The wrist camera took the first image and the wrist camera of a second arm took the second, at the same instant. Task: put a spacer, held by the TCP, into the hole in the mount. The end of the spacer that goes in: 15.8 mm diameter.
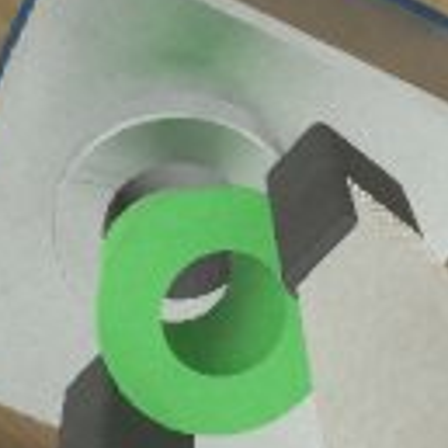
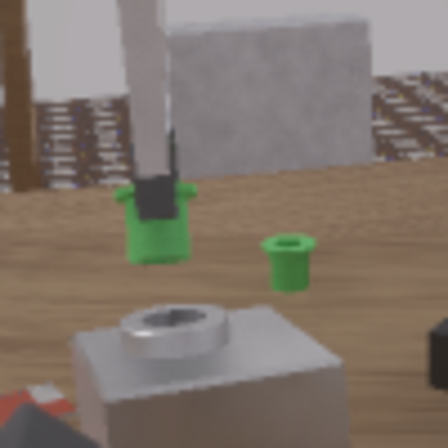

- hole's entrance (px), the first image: (178, 233)
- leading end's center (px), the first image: (177, 267)
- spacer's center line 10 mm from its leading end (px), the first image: (201, 291)
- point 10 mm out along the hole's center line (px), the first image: (177, 275)
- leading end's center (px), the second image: (160, 260)
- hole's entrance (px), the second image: (173, 317)
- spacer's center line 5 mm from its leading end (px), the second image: (158, 241)
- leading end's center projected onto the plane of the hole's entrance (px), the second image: (165, 316)
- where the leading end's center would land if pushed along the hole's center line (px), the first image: (178, 206)
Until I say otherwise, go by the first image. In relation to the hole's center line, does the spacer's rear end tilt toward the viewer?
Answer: yes
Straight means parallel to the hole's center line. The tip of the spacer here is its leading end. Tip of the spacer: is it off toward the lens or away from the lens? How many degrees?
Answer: Away from the lens, 15°
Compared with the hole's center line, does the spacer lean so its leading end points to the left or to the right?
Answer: left
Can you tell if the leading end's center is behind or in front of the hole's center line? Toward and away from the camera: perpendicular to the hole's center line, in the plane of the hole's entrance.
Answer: in front
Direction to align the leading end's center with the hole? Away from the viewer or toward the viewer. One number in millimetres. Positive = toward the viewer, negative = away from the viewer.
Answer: -3
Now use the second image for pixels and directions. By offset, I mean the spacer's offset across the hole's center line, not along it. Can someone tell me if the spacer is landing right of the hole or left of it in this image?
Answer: It's landing left of it.
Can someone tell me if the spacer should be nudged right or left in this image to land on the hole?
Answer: It should be nudged right.
